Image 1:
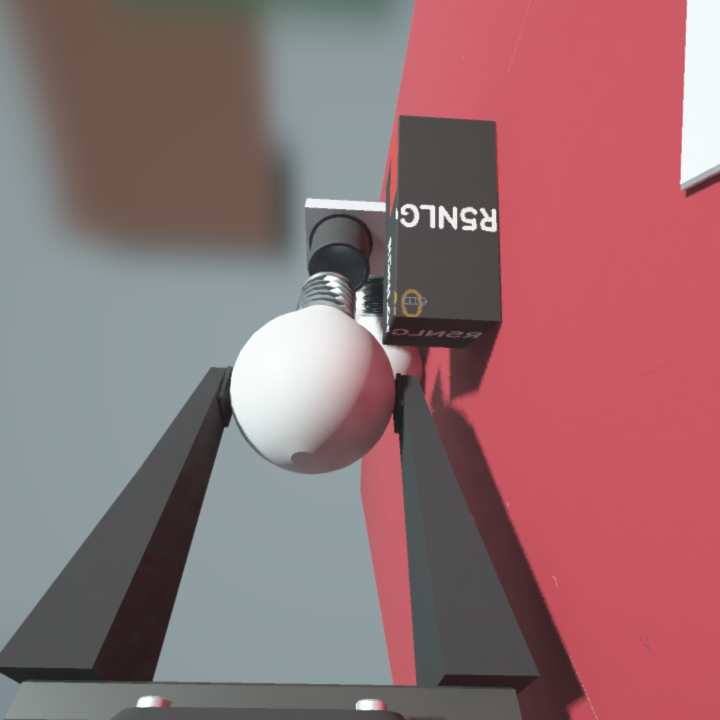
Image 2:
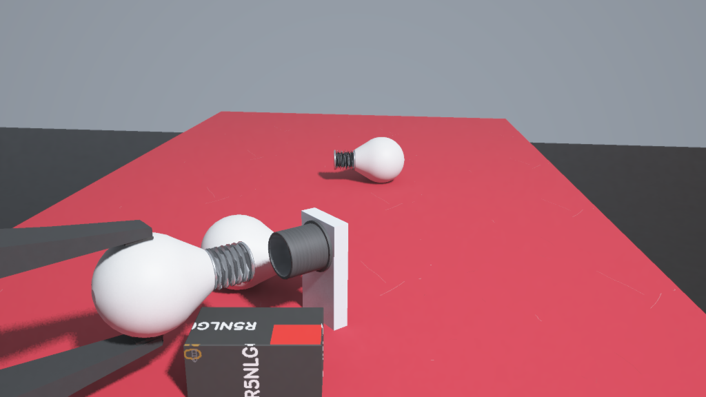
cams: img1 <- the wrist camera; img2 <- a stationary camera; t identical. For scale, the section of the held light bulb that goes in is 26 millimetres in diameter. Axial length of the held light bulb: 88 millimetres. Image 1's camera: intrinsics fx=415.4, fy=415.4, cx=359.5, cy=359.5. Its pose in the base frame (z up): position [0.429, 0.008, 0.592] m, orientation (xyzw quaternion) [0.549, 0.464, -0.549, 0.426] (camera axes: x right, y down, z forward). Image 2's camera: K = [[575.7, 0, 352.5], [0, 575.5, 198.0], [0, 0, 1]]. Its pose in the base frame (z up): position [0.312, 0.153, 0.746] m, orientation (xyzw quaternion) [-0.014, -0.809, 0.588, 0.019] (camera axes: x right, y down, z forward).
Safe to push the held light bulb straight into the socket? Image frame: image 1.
No. Move the held light bulb 3.7 mm right and 2.0 mm farther from the camera. Then slide it straight in.
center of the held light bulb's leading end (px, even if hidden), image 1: (329, 294)
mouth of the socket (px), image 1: (338, 270)
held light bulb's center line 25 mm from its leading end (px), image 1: (323, 329)
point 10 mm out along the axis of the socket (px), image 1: (338, 281)
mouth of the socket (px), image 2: (279, 255)
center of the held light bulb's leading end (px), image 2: (245, 261)
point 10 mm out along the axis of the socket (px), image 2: (265, 259)
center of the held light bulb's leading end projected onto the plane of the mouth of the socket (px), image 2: (281, 251)
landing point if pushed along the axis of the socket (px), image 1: (331, 266)
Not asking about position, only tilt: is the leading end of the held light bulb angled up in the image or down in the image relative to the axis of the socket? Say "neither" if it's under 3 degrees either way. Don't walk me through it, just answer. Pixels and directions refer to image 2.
neither
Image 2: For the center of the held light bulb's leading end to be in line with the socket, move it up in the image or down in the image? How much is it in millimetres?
2.2 mm down
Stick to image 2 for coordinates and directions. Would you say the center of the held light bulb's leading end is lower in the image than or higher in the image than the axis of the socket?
higher
